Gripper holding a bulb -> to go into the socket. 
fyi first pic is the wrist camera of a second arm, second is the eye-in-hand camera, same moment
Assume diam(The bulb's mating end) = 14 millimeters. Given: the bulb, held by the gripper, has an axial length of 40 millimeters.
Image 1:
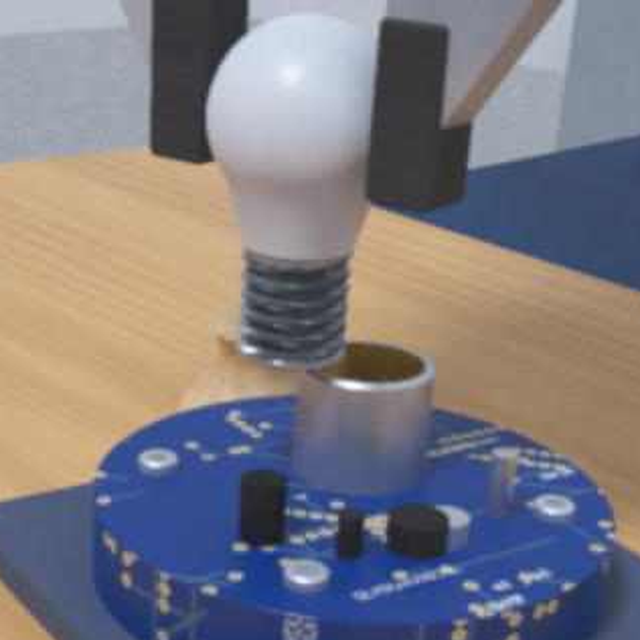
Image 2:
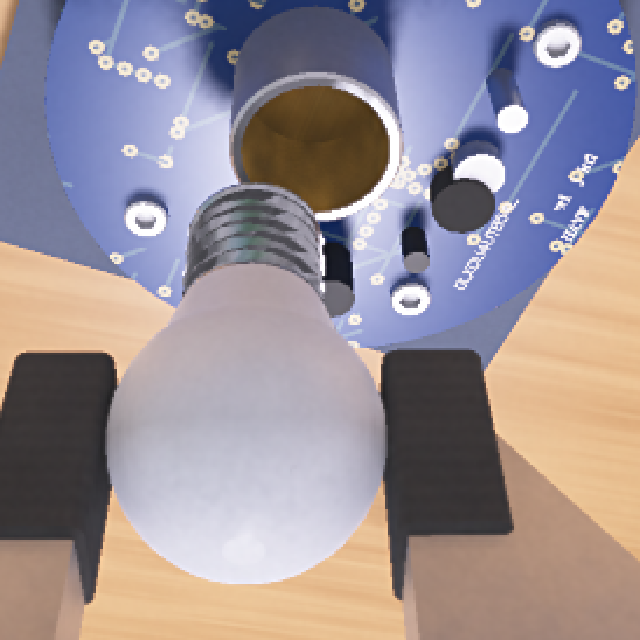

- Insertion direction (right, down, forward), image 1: [-0.05, 0.90, 0.44]
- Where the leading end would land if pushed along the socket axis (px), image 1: [289, 367]
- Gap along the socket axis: 2 mm
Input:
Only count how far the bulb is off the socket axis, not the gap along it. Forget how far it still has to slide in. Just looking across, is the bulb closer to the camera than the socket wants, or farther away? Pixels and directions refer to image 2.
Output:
farther away
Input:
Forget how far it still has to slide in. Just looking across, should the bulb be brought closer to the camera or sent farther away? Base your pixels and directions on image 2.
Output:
closer
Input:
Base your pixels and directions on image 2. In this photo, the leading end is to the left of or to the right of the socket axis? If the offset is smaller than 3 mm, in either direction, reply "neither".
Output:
Left
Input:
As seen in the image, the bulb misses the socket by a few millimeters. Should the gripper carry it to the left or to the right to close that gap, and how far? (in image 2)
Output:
To the right, 6 mm
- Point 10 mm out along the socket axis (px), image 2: [318, 209]
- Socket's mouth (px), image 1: [367, 362]
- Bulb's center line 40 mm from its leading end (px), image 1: [312, 20]
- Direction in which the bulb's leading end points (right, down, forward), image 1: [-0.05, 0.90, 0.44]
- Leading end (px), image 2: [255, 233]
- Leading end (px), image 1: [290, 352]
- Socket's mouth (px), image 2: [316, 152]
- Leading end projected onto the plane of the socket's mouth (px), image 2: [256, 222]
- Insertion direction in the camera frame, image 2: [-0.02, -0.60, 0.80]
